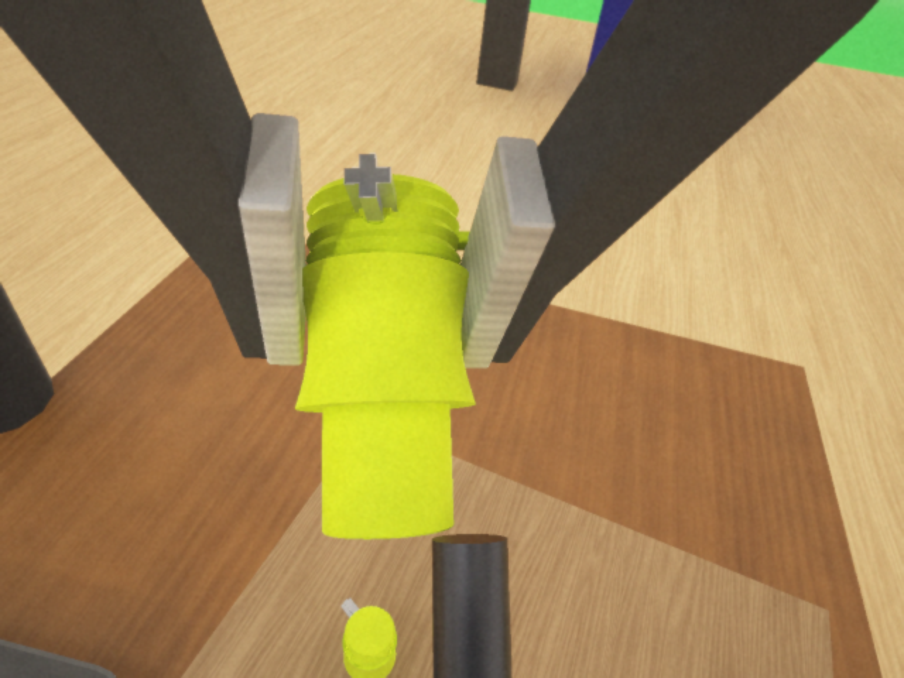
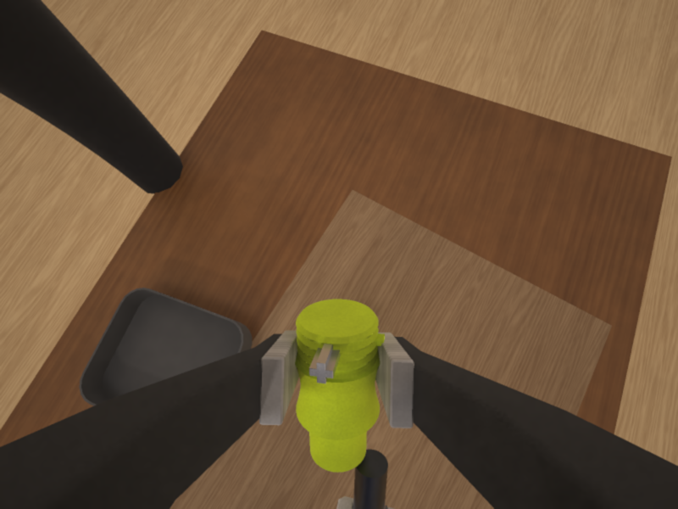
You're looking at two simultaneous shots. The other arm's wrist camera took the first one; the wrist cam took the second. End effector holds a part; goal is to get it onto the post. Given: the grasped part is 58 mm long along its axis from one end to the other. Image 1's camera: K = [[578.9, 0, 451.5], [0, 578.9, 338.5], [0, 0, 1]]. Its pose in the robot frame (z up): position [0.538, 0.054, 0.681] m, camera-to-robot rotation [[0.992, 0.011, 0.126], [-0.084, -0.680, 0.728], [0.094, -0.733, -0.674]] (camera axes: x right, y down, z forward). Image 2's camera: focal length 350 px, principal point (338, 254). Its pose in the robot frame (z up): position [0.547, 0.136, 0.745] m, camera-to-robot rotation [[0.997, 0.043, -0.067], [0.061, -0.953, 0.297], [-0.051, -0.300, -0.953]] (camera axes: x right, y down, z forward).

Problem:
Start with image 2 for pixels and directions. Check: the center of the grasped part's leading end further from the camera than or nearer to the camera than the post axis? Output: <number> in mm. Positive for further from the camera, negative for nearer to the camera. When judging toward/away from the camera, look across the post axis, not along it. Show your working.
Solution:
Image 2: leading end at (338, 447), post at (371, 462)
Image 1: leading end at (388, 528), post at (469, 538)
Let g be the gap along the axis, d the offset away from image 2's camera, and s the offset to the right in image 2
s ≈ -13.1 mm
In image 2 it looks 3.8 mm out along the axis: 0.66 g + 0.75 d + 0.05 s = 3.8
In image 1 it looks 1.7 mm out along the axis: 0.99 g + 0.12 d + 0.02 s = 1.7
Solving: g = 1.4 mm, d = 4.7 mm
So: 4.7
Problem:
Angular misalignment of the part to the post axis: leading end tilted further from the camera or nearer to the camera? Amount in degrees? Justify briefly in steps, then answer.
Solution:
If it were straight, the part would be seen about 43° from end-on
It's seen about 42° from end-on
Its rear end leans 43 - 42 = 1° nearer to the camera, so its leading end points further from the camera
So: 1° further
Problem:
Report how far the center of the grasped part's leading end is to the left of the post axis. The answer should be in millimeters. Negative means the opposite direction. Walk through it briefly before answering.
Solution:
Leading end at (338, 447), post at (371, 462)
Gap along the axis ≈ 1.4 mm
Pushed straight on, it lands at (338, 449)
Its miss has a component of 34.0 px to the left
Scale that way ≈ 2.59 px/mm
Offset = 34.0 / 2.59 = 13.1 mm
So: 13.1
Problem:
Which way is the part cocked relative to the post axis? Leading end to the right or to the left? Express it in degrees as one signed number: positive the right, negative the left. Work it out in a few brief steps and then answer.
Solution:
Leading end at (338, 447)
50 mm back along its center line: (337, 336)
If it were straight, that would be at (341, 335)
The difference has a component of 3.4 px to the left
At about 2.87 px/mm, that's 3.4 / 2.87 = 1.2 mm
Its rear end leans asin(1.2 / 50) = 1° that way, so its leading end points to the right
So: 1
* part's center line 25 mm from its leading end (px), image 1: (386, 381)
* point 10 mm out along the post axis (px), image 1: (468, 475)
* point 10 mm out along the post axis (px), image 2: (372, 442)
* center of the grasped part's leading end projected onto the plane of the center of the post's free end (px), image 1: (388, 537)
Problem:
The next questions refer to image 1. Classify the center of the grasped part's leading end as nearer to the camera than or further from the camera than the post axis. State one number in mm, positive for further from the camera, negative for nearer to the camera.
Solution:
3.5
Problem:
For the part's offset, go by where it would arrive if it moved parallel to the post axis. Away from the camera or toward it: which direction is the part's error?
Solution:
Away from the camera.
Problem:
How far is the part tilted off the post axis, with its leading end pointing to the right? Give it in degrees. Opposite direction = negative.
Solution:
1
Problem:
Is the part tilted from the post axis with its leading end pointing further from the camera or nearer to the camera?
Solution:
further
